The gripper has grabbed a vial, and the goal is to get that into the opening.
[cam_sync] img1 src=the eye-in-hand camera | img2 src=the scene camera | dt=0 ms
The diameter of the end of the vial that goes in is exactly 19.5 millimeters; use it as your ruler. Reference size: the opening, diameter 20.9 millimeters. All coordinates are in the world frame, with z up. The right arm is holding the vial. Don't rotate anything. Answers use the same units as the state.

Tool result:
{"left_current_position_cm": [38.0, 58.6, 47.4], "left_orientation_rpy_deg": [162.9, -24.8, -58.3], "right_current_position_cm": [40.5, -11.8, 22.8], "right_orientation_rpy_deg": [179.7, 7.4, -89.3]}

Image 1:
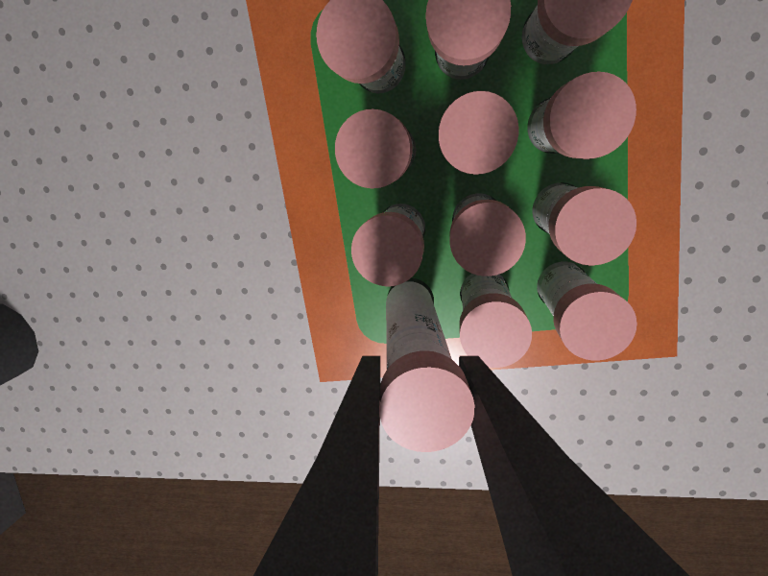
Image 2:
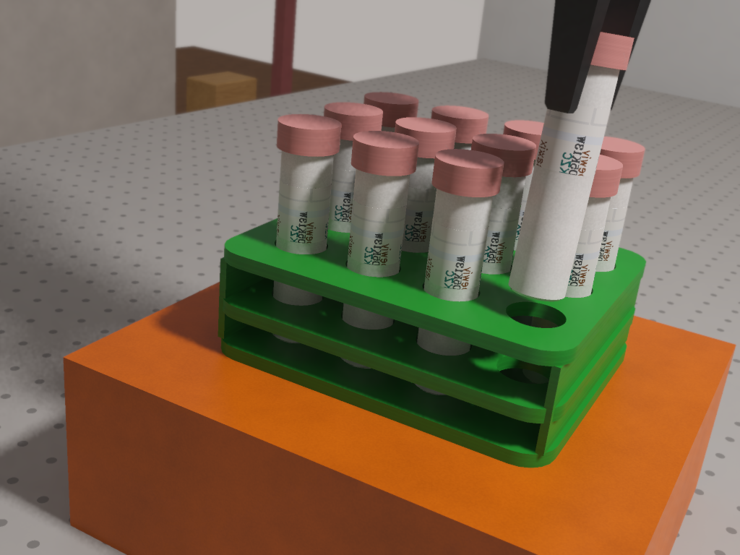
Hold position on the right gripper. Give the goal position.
[40.5, -11.8, 22.8]
